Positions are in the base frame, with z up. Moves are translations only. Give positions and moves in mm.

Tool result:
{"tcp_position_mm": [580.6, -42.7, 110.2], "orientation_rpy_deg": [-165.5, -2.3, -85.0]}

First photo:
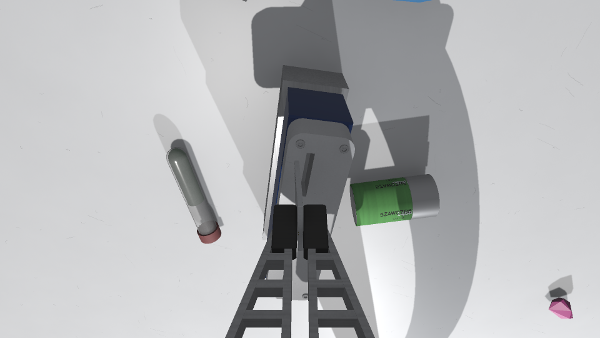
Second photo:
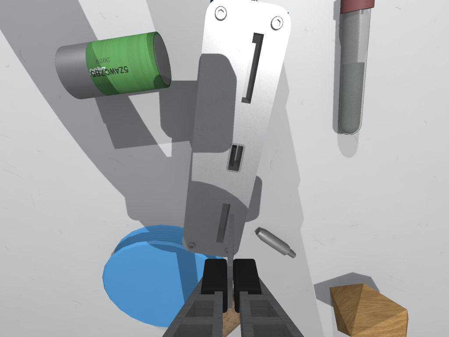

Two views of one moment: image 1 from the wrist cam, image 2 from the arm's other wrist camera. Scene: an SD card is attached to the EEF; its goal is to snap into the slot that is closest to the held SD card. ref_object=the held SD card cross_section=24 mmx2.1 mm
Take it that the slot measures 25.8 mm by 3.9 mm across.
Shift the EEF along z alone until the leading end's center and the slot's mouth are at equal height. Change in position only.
[0.0, 0.0, -6.1]
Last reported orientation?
[-165.5, -2.3, -85.0]
